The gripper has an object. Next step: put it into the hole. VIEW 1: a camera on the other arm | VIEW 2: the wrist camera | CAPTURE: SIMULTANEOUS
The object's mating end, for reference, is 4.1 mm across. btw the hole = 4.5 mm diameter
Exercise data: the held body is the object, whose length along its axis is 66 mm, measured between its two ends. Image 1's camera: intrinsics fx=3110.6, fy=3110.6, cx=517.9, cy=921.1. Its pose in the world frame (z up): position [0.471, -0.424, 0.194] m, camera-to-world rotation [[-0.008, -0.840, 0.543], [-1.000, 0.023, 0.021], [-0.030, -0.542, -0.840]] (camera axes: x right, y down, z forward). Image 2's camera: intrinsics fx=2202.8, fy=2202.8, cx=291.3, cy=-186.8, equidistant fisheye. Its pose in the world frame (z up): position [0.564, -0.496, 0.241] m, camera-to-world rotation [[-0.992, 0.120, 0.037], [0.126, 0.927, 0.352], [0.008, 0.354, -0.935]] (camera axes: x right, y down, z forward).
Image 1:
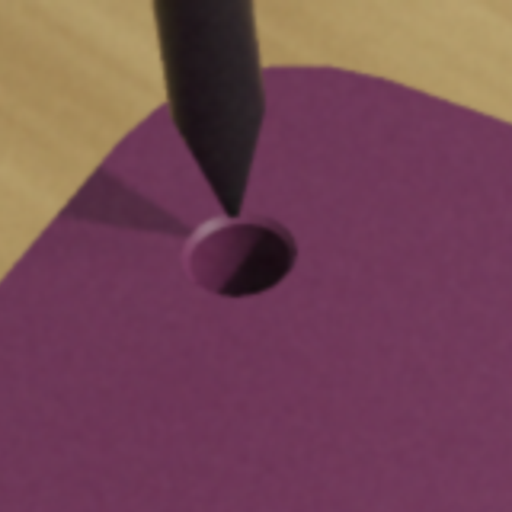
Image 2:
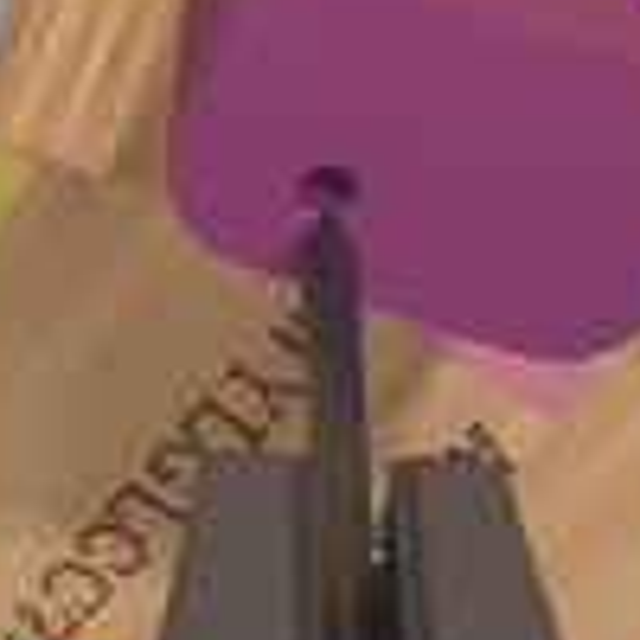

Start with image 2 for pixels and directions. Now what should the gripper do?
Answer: It's lined up and straight, so slide it straight in.
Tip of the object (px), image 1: (233, 213)
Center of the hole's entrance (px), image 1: (239, 254)
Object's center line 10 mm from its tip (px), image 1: (207, 33)
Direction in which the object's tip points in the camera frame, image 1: [0.03, 0.54, 0.84]
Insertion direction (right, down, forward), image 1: [0.03, 0.54, 0.84]
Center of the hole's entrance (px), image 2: (327, 194)
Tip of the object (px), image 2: (327, 210)
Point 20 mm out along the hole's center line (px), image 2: (334, 340)
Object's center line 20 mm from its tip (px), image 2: (333, 360)
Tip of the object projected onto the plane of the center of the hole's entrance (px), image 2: (326, 194)
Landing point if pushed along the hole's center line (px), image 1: (238, 253)
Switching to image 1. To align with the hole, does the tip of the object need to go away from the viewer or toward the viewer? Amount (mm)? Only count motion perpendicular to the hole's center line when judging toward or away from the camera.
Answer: 0.1 mm toward
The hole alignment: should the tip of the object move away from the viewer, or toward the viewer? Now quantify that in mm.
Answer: 0.1 mm toward
